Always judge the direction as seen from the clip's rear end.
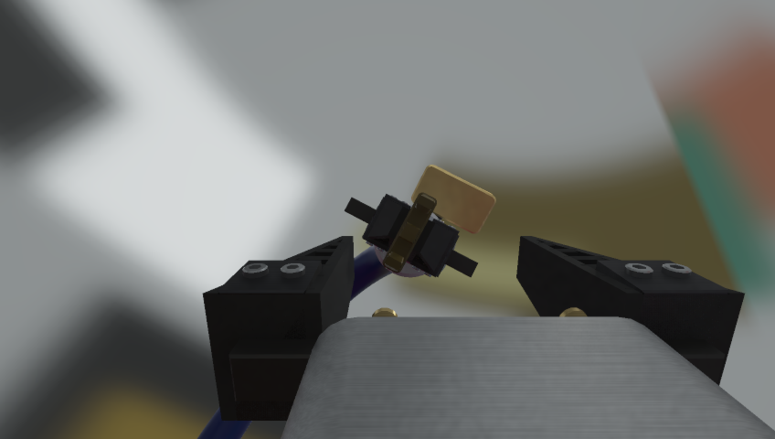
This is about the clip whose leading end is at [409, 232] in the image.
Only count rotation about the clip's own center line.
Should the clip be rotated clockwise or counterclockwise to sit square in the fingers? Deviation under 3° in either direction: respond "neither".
neither
